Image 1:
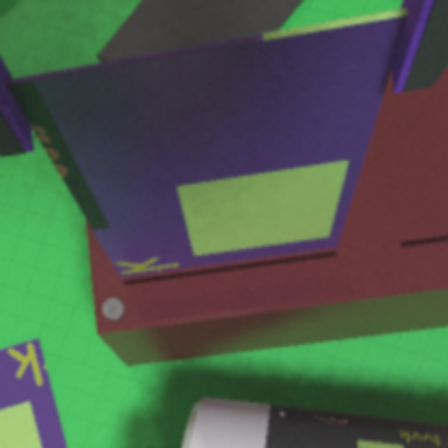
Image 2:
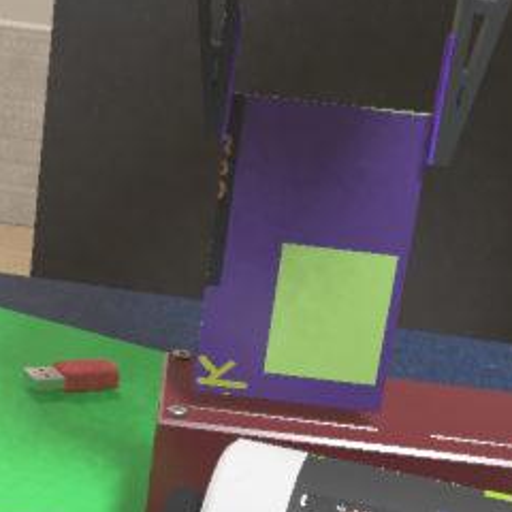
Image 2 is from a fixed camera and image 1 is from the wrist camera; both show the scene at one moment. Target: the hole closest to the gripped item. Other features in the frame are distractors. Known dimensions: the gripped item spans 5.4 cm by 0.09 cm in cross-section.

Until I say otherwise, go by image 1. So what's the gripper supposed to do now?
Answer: It's lined up and straight, so slide it straight in.
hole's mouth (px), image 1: (228, 267)
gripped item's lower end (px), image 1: (226, 260)
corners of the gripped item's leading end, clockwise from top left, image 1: (125, 273), (331, 244), (331, 248), (126, 276)
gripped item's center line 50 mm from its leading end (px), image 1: (215, 169)
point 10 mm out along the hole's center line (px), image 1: (226, 254)
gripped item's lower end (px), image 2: (285, 401)
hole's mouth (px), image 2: (283, 418)
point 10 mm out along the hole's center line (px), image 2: (288, 386)
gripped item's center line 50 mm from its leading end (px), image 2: (311, 234)
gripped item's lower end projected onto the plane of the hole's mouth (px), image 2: (282, 418)
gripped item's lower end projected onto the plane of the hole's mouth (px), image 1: (227, 267)
